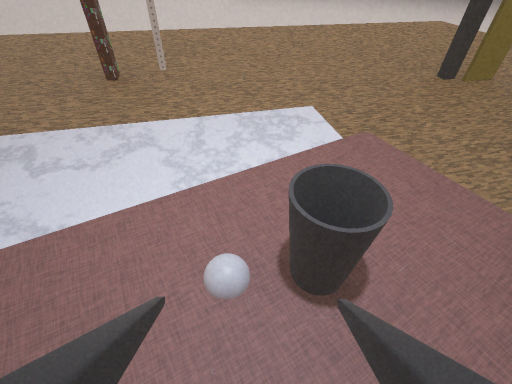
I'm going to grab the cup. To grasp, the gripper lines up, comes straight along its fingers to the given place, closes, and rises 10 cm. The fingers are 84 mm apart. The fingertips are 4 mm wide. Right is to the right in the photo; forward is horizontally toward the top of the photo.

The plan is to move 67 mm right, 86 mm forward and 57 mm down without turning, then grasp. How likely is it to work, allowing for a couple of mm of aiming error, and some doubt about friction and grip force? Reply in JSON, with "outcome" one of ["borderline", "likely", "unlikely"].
{"outcome": "likely"}

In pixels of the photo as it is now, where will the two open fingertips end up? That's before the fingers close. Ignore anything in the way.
[281, 237] and [378, 238]

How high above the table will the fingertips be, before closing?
56 mm
